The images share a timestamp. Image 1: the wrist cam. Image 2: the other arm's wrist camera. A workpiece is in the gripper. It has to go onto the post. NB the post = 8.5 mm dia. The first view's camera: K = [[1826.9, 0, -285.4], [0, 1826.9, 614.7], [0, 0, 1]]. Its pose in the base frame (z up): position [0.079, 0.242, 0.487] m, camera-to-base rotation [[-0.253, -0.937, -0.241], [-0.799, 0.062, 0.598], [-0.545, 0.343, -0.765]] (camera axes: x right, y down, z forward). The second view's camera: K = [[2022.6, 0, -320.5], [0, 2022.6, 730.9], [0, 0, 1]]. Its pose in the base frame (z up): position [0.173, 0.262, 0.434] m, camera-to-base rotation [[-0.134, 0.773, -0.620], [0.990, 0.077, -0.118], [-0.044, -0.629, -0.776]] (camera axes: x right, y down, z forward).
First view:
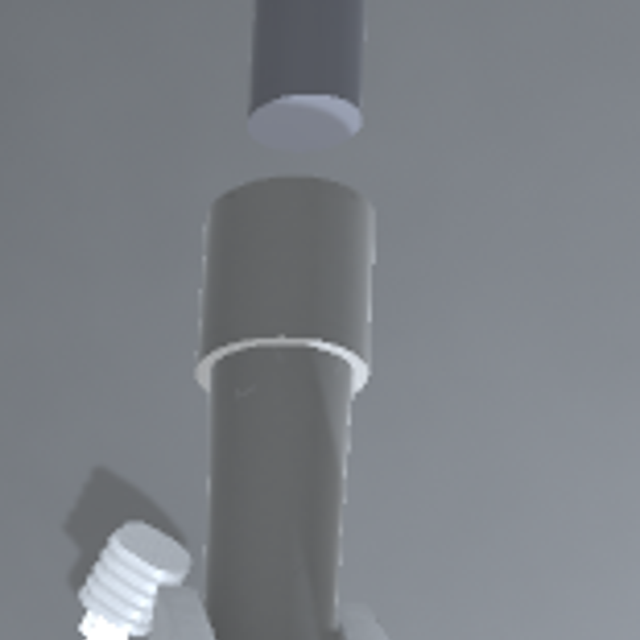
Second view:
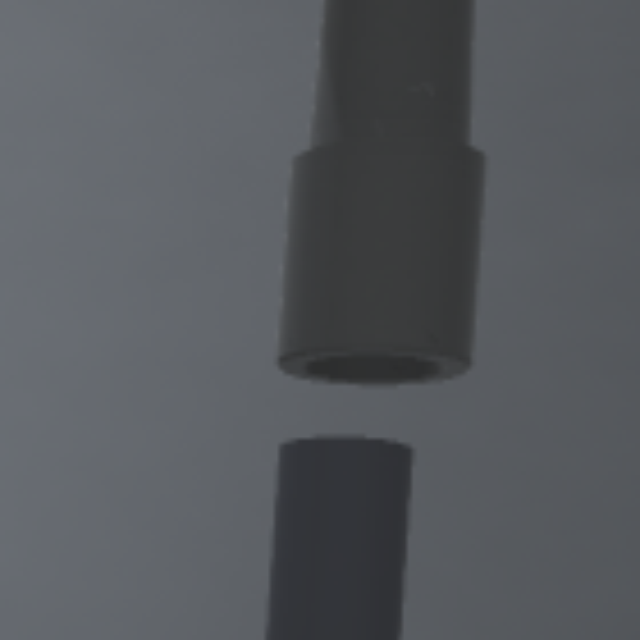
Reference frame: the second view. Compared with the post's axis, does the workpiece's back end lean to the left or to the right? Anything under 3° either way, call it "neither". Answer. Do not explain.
neither
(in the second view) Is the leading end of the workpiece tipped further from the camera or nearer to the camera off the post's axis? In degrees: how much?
2° further
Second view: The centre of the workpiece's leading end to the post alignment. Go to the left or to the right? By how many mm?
1.4 mm left
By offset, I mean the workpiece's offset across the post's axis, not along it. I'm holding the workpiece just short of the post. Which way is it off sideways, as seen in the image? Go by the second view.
Right.
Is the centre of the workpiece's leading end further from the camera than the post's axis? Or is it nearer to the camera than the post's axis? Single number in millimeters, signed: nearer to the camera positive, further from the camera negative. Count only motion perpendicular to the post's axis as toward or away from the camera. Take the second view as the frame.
-3.2
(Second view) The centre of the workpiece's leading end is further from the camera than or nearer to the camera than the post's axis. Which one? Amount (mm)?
3.2 mm further
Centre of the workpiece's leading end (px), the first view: (288, 216)
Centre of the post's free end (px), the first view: (304, 123)
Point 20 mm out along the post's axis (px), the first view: (294, 359)
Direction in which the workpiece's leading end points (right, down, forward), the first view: [0.14, -0.95, 0.29]
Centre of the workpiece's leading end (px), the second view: (372, 368)
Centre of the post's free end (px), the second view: (345, 449)
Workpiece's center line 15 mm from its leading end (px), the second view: (388, 148)
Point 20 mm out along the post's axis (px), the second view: (365, 153)
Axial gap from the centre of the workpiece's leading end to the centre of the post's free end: 6.2 mm
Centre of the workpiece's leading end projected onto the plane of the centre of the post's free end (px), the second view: (366, 459)
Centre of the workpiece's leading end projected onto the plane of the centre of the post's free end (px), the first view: (291, 146)
